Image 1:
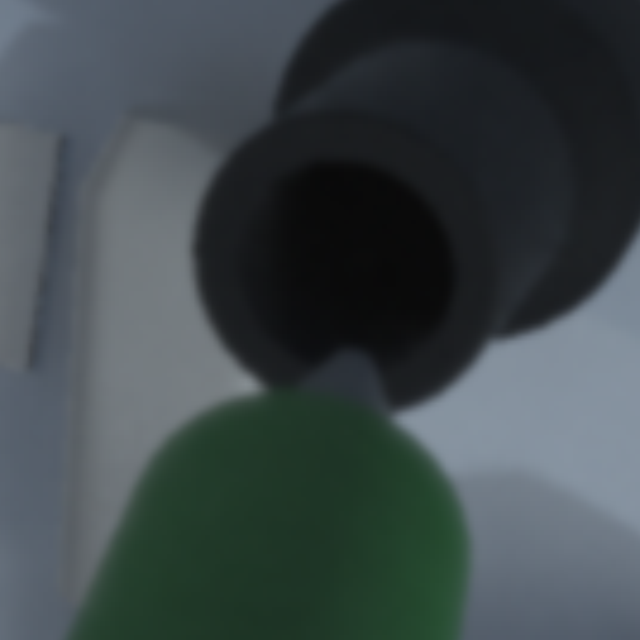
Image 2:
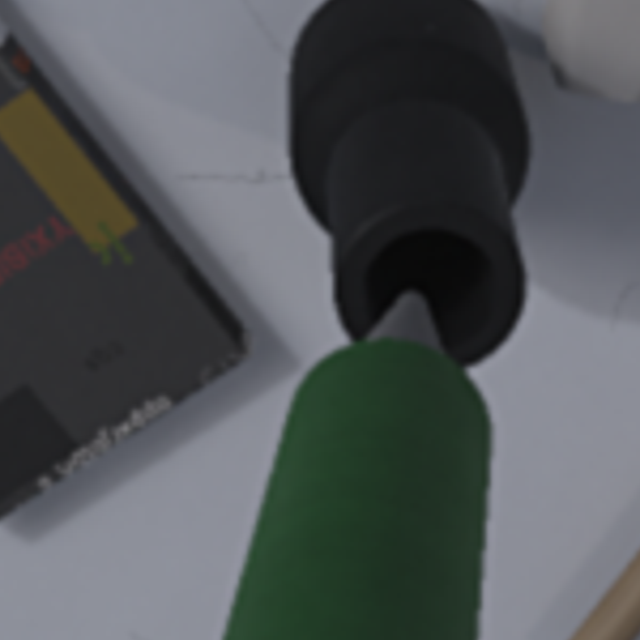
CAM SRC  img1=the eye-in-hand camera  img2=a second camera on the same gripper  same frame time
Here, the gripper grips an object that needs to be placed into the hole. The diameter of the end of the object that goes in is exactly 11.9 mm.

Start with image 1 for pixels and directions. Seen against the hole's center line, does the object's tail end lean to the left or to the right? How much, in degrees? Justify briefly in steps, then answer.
Tip at (352, 371)
30 mm back along its center line: (294, 569)
If it were straight, that would be at (213, 529)
The difference has a component of 75.8 px to the right
At about 21.73 px/mm, that's 75.8 / 21.73 = 3.5 mm
Its tail end leans asin(3.5 / 30) = 7° that way, so its tip points to the left
=> right, 7°
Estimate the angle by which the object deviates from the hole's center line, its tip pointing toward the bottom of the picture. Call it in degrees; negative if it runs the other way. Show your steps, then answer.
Tip at (352, 371)
30 mm back along its center line: (294, 569)
If it were straight, that would be at (213, 529)
The difference has a component of 41.4 px toward the bottom of the picture
At about 20.94 px/mm, that's 41.4 / 20.94 = 2.0 mm
Its tail end leans asin(2.0 / 30) = 4° that way, so its tip points toward the top of the picture
=> -4
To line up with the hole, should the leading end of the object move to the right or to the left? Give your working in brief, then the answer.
Tip at (352, 371), hole at (346, 268)
Gap along the axis ≈ 10.7 mm
Pushed straight in, it lands at (390, 327)
Its miss has a component of 39.9 px to the right
Scale that way ≈ 17.22 px/mm
Offset = 39.9 / 17.22 = 2.3 mm
=> left
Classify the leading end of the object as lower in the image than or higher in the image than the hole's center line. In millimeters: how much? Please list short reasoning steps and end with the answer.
Tip at (352, 371), hole at (346, 268)
Gap along the axis ≈ 10.7 mm
Pushed straight in, it lands at (390, 327)
Its miss has a component of 58.8 px toward the bottom of the picture
Scale that way ≈ 17.06 px/mm
Offset = 58.8 / 17.06 = 3.4 mm
=> lower, 3.4 mm
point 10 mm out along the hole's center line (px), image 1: (307, 306)
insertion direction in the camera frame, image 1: [0.01, -0.35, 0.94]
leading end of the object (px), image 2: (412, 305)
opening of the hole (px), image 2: (430, 291)
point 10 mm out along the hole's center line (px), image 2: (436, 337)
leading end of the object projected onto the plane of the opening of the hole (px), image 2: (406, 256)
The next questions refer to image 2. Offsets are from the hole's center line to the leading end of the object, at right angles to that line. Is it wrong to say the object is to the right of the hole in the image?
Yes
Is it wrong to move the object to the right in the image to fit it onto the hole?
No
